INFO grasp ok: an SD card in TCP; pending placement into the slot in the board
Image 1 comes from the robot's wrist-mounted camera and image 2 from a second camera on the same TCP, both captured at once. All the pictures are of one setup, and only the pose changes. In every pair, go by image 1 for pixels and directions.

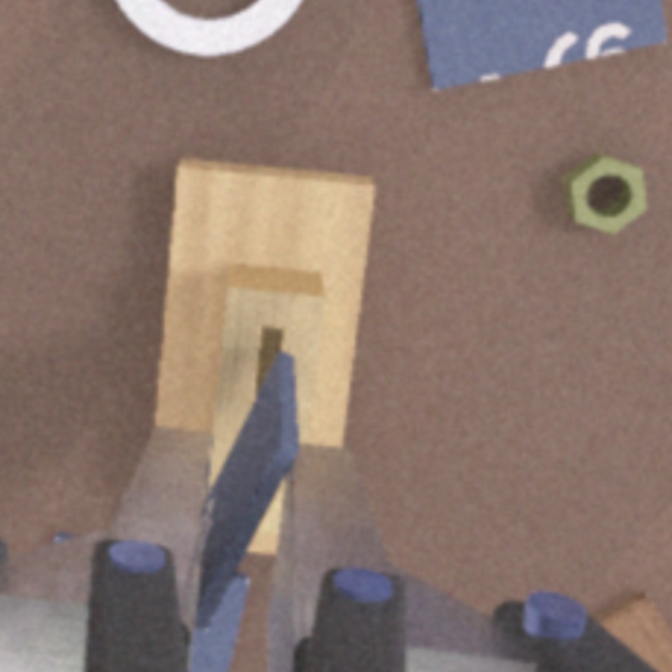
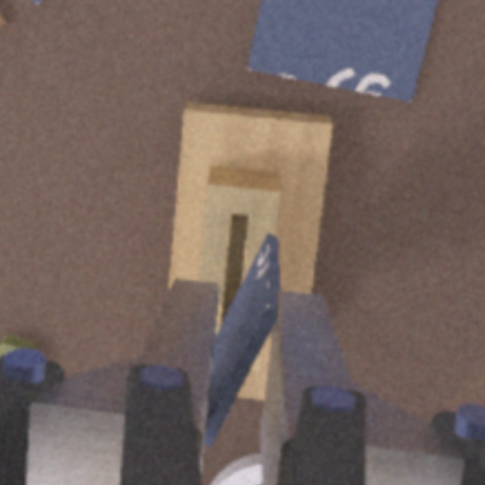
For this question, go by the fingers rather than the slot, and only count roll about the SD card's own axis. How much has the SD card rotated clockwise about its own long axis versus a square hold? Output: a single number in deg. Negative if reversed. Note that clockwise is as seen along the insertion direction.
19
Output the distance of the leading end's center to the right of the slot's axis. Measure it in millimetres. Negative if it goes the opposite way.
-1.9
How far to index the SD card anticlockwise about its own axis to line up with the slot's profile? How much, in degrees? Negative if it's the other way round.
19
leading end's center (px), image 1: (248, 430)

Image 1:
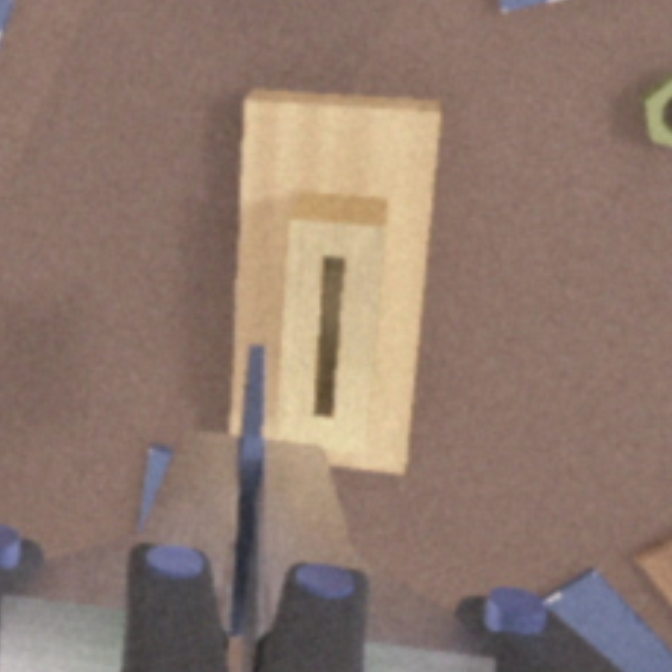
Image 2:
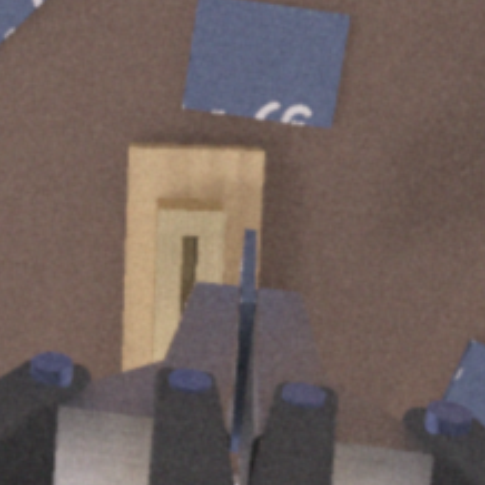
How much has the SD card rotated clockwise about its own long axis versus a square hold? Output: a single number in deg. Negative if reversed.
0
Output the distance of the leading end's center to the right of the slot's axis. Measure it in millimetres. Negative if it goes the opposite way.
-7.2
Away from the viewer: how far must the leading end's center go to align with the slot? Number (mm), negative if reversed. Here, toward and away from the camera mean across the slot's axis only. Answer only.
-8.1
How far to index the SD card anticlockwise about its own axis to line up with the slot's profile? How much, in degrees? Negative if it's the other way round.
3
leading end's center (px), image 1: (247, 430)

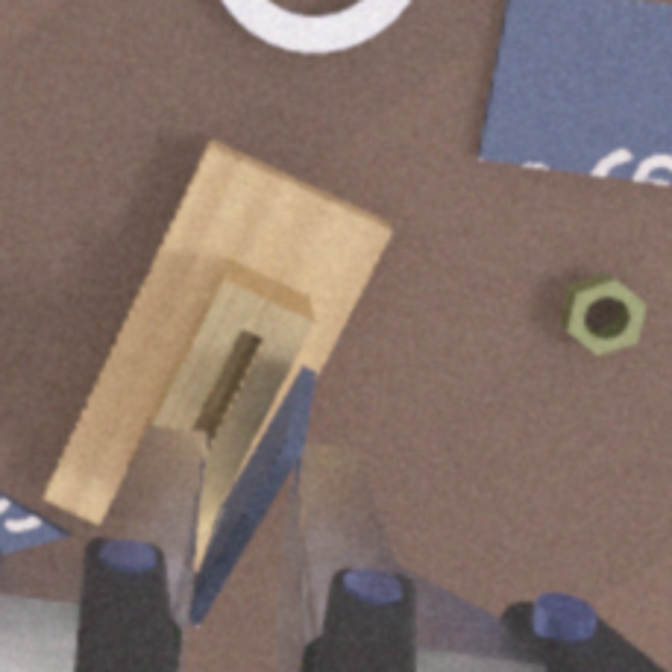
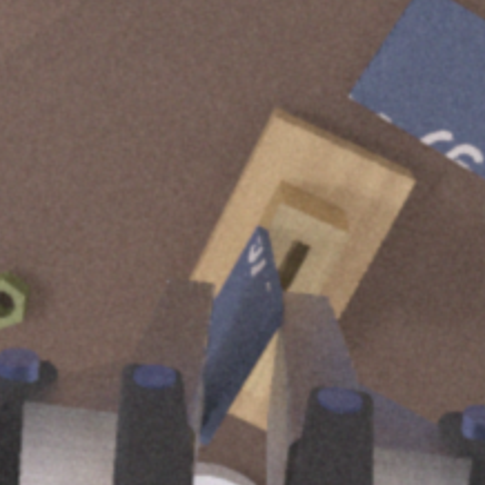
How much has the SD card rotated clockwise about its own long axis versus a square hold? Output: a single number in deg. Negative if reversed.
22
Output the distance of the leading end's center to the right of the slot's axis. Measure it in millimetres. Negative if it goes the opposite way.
7.3
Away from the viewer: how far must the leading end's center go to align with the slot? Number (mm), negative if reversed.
-3.4
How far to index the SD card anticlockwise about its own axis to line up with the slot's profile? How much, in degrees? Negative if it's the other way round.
3
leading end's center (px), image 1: (265, 443)

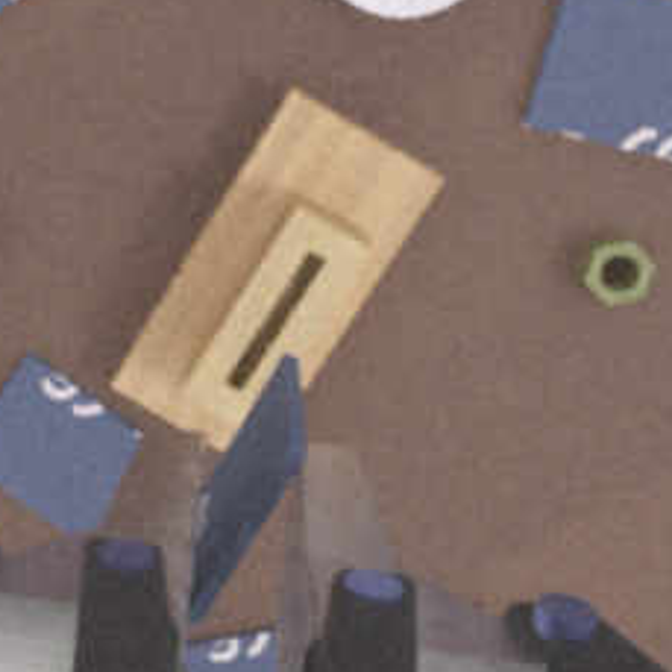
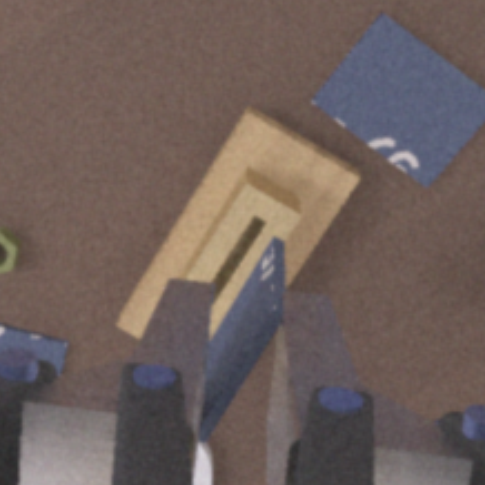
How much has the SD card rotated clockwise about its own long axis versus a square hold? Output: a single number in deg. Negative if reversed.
24
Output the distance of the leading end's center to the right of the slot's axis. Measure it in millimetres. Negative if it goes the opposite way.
-3.6
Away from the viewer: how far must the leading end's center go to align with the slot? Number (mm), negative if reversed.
-6.2
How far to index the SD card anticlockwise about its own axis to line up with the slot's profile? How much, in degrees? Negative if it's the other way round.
-2
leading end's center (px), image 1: (246, 429)

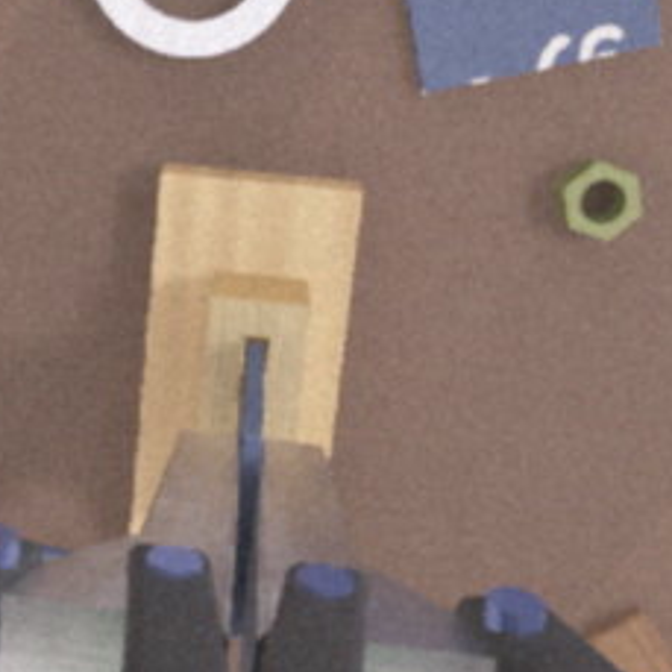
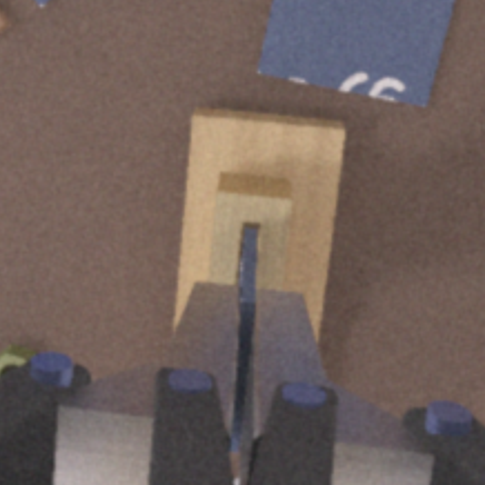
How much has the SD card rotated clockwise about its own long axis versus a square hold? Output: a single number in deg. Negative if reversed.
0
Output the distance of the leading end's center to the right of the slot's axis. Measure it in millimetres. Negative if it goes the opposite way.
0.0
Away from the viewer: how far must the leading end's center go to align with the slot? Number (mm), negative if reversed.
0.0
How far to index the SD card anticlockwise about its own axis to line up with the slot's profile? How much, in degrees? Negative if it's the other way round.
0
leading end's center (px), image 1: (247, 430)

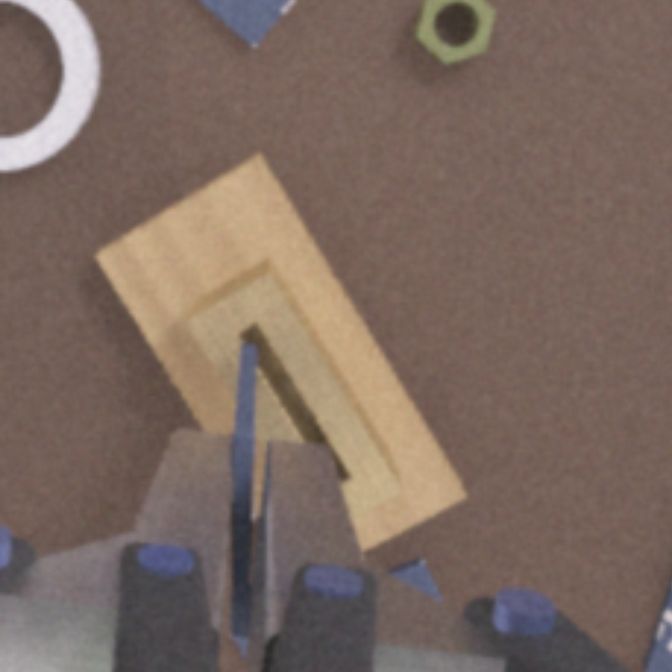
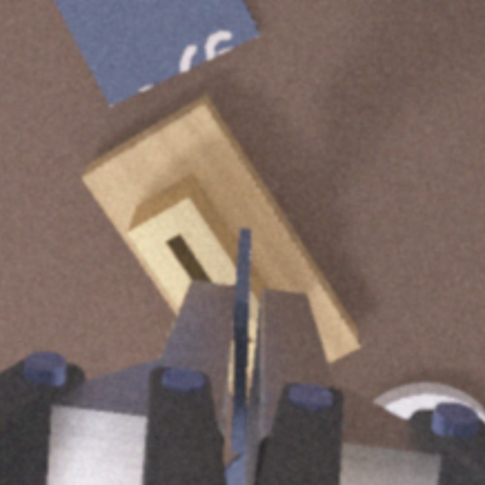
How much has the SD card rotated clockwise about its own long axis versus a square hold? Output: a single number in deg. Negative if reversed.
-5
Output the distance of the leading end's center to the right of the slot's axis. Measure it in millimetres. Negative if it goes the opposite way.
-6.2
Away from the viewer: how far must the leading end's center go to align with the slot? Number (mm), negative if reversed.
-2.4
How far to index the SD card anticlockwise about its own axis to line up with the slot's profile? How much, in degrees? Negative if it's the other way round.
32
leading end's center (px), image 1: (247, 430)
